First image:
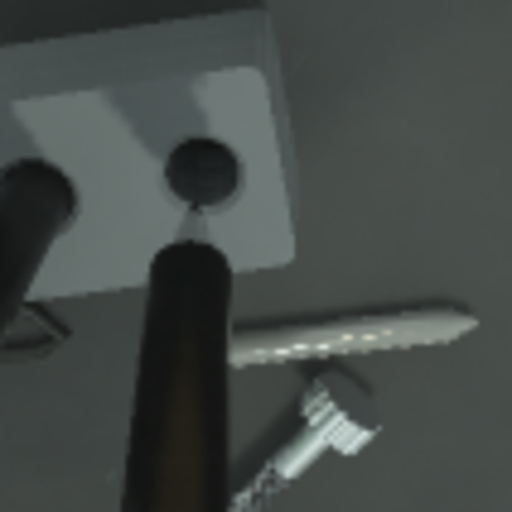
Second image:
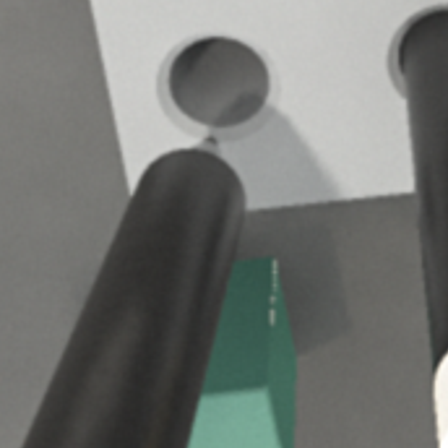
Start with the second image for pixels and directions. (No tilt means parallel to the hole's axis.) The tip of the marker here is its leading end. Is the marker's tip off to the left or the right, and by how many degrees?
The right, 4°
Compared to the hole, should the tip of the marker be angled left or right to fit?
Left.
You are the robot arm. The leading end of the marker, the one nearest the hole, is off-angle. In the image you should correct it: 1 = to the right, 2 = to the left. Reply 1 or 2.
2
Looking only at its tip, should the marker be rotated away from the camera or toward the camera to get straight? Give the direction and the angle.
Toward the camera, 9°
